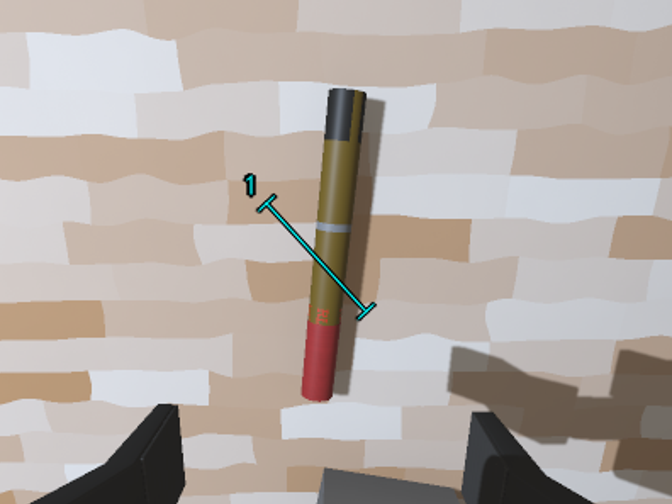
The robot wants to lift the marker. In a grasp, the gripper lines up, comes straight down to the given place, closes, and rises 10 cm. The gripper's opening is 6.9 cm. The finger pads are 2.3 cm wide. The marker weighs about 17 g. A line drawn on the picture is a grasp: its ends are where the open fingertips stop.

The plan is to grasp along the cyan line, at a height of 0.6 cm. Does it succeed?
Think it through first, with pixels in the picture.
Open fingertips: (266, 203) and (366, 311)
Way in: clear.
The fingers overlap it by 1.0 cm from their tips.
Width at the pads: 3.7 cm
Once gripped, the pads press on it head-on.
Weight: about 17 g
Center of mass: (330, 259), 0.6 cm horizontally from the middle of where it's gripped
The pads can hold that.
Answer: Yes.
